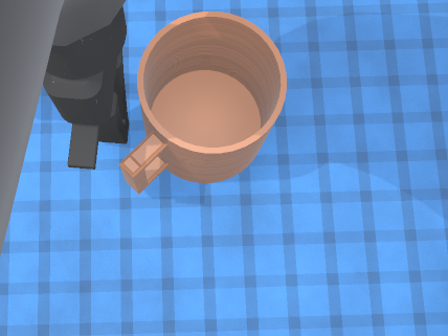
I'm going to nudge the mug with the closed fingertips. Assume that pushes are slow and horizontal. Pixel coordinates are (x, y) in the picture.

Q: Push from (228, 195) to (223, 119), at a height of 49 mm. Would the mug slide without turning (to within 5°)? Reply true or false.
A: false
